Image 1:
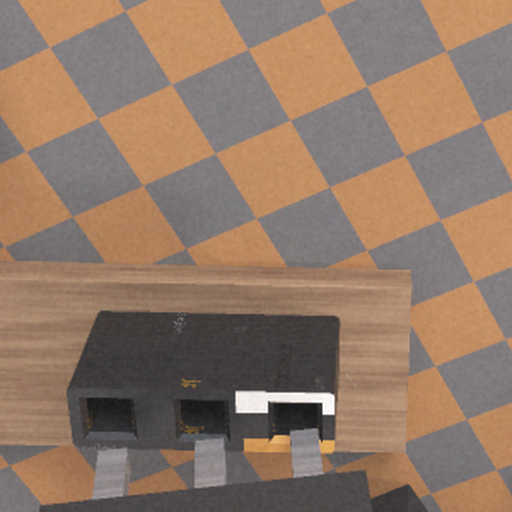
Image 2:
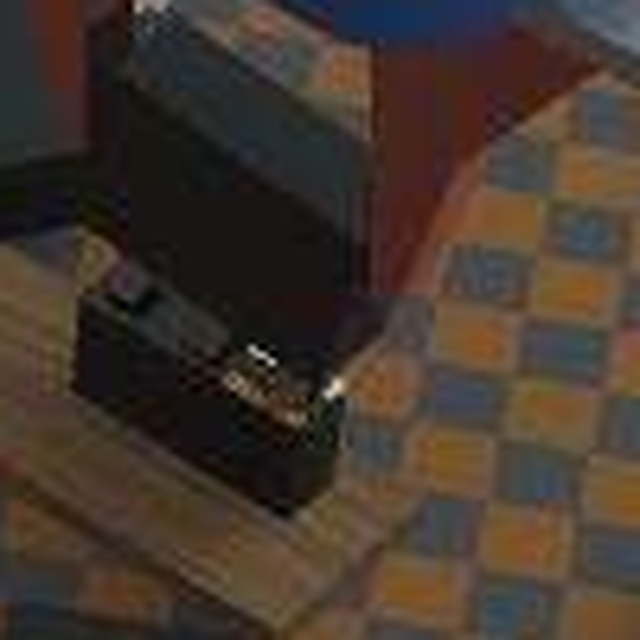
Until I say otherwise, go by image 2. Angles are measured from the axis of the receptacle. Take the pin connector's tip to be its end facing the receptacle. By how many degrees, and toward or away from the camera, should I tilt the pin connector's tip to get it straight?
5 degrees, toward the camera.
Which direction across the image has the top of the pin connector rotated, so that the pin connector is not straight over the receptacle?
Right
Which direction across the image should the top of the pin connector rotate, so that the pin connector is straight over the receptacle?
Left
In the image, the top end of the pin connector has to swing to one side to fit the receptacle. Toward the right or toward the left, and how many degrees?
Toward the left, 7°
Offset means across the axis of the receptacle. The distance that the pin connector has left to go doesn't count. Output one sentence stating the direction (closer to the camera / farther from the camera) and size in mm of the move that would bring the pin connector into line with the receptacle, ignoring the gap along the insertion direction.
Move it 3.0 mm farther from the camera.
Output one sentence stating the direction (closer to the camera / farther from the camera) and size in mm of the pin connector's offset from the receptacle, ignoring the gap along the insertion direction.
The pin connector is 3.0 mm closer to the camera.
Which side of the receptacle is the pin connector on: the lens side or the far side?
the lens side
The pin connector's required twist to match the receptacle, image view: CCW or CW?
CW
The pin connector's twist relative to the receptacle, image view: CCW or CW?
CCW
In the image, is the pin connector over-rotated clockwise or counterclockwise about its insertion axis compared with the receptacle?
counterclockwise
